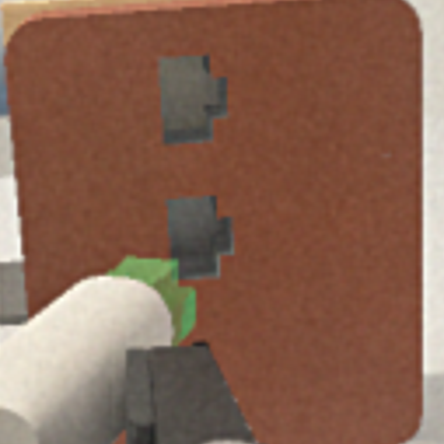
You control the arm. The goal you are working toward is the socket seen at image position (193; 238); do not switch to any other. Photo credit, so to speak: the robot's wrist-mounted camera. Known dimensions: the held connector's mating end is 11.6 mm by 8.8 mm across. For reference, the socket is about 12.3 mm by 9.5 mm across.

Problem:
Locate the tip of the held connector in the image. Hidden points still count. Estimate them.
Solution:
[154, 302]
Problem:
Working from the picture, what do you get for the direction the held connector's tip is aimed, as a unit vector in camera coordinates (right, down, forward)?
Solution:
[0.32, -0.31, 0.90]
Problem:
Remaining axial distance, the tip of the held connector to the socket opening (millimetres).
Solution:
Hard to tell when looking along the axis: about 13 to 33 mm. A side view would help.
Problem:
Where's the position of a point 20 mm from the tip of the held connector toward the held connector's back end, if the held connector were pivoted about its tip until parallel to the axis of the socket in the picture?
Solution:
[160, 348]
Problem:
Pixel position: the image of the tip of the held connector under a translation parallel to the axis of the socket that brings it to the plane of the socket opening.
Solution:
[147, 255]
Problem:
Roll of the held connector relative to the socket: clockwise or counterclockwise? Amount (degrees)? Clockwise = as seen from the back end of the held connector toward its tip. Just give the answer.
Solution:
4 deg clockwise
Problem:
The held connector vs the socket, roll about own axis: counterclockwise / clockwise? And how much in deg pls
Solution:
4 deg clockwise
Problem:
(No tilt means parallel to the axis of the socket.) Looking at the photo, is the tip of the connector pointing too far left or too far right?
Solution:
It's pointing too far right.
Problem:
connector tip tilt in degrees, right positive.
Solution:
19
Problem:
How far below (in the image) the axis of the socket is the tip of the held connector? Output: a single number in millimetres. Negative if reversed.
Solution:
2.5
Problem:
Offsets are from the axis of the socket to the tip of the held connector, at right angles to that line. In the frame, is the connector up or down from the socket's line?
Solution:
It's down from the line in the frame.
